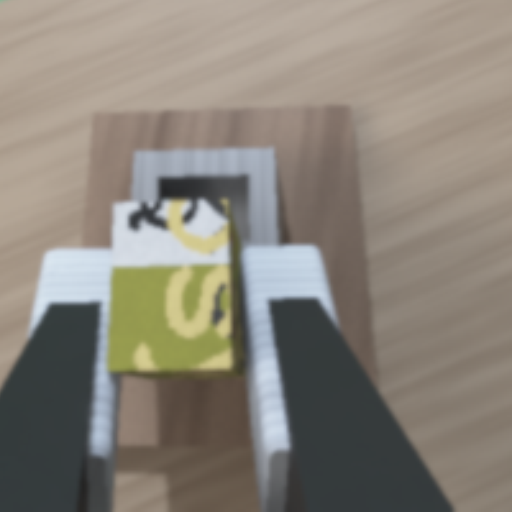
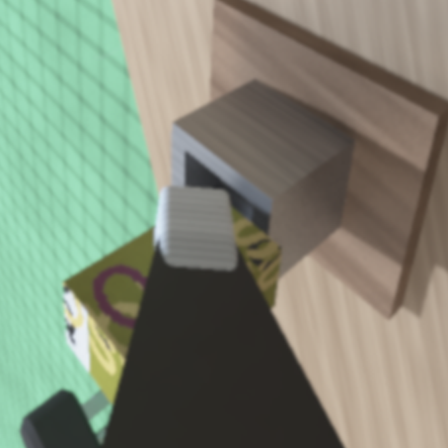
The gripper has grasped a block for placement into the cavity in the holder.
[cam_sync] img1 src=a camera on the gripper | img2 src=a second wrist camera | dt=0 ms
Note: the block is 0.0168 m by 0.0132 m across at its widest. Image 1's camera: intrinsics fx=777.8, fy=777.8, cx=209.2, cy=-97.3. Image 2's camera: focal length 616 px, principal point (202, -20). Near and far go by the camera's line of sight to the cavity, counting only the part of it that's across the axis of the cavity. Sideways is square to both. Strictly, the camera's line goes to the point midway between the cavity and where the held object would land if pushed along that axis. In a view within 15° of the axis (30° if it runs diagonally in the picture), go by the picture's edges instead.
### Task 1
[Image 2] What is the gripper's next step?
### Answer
Shift the block 9 mm up in the image and 5 mm farther from the camera. Then push it straight in.
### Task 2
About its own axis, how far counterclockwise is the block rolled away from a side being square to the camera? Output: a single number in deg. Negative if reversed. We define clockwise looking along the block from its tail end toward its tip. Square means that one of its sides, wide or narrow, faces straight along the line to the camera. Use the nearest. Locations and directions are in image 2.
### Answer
+32
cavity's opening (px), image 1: (202, 237)
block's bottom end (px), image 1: (197, 309)
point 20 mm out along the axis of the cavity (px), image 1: (182, 210)
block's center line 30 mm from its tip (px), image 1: (170, 281)
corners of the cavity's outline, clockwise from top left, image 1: (157, 176), (249, 174), (251, 303), (152, 304)
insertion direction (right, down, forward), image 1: [0.12, 0.53, 0.84]
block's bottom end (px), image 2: (243, 246)
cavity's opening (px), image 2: (215, 204)
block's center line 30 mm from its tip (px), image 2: (96, 350)
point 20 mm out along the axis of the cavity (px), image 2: (129, 262)
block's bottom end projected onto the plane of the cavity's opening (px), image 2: (254, 238)
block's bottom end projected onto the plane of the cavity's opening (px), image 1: (200, 311)
